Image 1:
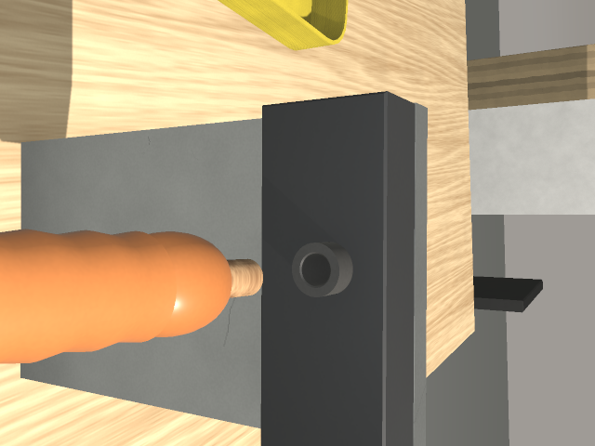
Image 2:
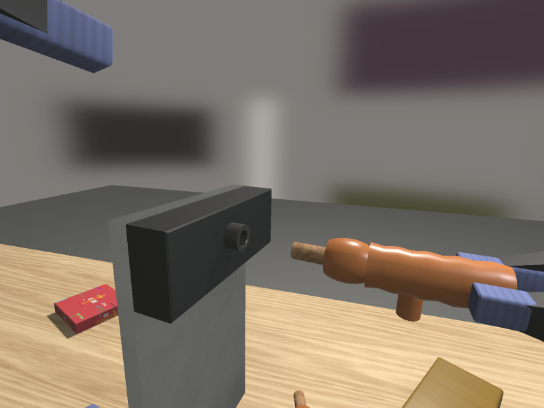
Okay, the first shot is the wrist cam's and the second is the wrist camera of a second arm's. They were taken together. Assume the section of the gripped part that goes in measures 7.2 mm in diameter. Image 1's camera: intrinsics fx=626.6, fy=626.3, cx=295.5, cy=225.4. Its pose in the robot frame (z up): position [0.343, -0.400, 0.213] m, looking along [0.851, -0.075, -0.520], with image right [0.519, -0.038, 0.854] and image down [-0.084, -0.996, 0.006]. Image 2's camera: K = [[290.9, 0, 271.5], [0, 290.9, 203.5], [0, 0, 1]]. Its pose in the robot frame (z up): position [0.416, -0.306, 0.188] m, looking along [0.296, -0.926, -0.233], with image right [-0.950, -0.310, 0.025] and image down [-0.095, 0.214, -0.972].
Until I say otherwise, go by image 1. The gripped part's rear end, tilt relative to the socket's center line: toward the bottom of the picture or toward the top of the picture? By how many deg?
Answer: Up, 1.3°
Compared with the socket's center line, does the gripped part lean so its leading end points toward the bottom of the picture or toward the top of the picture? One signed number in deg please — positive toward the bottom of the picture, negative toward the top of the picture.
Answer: 1.3
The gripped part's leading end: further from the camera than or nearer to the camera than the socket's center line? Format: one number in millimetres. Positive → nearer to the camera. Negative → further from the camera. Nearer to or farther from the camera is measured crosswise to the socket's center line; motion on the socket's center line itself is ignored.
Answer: -1.4
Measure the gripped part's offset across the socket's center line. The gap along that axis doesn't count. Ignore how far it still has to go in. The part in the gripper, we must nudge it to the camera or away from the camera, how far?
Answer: To the camera, 1.4 mm.
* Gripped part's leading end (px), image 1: (248, 277)
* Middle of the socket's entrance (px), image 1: (315, 269)
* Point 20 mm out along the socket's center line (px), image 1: (265, 276)
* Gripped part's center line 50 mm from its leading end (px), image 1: (20, 296)
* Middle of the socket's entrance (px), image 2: (243, 238)
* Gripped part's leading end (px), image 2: (293, 250)
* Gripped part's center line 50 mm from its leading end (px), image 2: (426, 275)
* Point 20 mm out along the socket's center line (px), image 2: (285, 245)
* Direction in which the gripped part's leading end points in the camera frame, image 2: [-0.91, -0.12, 0.39]
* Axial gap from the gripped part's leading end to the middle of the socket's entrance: 23.8 mm
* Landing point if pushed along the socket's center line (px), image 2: (243, 241)
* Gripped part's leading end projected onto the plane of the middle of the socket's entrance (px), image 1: (309, 269)
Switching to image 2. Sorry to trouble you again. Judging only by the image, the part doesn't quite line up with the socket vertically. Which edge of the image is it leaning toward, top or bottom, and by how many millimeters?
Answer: Bottom, 1.3 mm
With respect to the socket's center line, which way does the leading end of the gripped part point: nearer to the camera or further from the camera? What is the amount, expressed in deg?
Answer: Further, 1.2°
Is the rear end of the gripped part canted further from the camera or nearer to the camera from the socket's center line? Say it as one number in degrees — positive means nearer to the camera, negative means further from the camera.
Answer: 1.2
